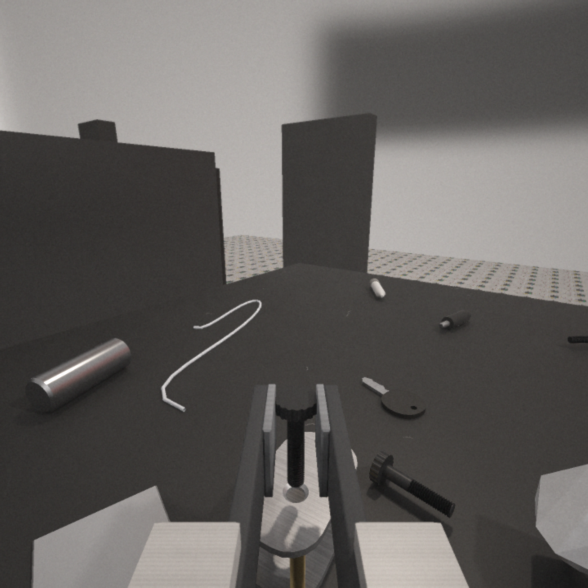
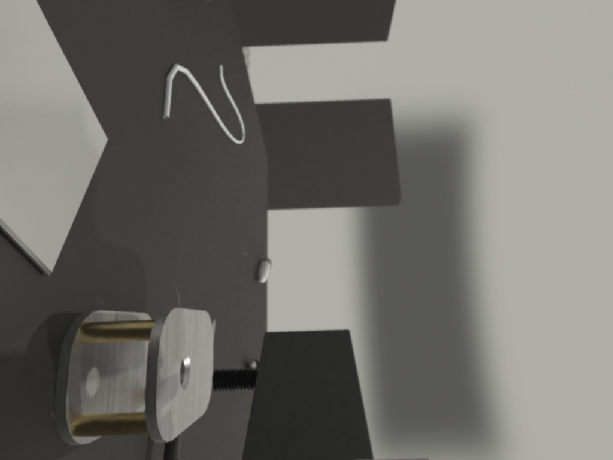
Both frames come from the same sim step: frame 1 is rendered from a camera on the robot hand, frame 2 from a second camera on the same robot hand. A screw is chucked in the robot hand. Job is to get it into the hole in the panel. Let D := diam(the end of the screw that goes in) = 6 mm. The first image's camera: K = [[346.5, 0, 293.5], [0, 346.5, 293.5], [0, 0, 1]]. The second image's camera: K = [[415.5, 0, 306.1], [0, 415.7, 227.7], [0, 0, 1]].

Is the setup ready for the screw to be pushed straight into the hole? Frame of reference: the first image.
Not yet. Move the screw 4.1 mm to the far side. Then slide it straight in.
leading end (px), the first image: [295, 481]
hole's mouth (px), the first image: [295, 491]
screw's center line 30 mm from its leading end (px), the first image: [295, 406]
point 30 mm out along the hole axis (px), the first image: [295, 421]
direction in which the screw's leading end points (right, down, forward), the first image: [0.00, 0.96, 0.29]
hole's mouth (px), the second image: [185, 371]
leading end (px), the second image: [214, 380]
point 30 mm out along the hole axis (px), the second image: [292, 368]
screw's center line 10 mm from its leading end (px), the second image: [251, 378]
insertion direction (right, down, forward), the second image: [-1.00, 0.03, 0.01]
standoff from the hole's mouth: 9.0 mm
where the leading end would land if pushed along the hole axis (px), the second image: [181, 381]
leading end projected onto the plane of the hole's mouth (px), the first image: [295, 501]
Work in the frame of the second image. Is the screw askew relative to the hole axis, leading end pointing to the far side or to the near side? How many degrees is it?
0 degrees
